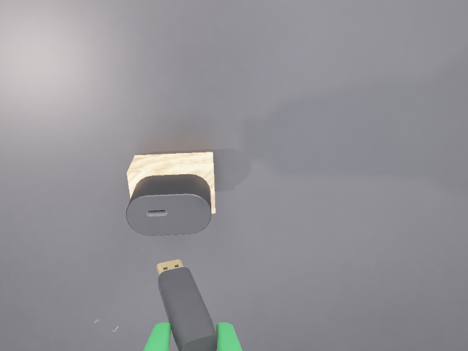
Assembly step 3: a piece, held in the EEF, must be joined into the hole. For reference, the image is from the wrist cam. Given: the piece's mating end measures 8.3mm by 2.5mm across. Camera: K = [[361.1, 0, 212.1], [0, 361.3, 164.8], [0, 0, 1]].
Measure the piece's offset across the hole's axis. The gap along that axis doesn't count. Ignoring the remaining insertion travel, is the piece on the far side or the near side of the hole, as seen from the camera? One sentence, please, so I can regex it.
It is on the near side.
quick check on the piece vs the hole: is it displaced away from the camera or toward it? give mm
toward the camera, 3.3 mm
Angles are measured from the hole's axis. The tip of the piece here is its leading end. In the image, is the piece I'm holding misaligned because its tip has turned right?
No
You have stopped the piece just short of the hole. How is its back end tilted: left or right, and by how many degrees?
Right, 18°
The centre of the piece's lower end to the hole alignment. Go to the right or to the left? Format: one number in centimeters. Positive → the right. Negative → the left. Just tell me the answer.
-0.76
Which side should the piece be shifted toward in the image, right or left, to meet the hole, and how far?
Left, 7.6 mm
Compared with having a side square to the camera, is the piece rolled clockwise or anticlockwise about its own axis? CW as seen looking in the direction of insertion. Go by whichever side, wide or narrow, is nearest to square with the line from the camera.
clockwise
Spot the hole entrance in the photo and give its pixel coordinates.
(156, 213)
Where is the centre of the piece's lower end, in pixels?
(168, 263)
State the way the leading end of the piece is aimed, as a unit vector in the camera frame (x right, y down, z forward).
[-0.34, -0.40, 0.85]
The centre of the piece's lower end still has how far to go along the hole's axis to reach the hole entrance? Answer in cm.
3.47 cm
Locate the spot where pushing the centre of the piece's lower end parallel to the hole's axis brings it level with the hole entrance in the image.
(176, 209)
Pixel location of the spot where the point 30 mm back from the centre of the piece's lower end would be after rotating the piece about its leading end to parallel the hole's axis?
(158, 341)
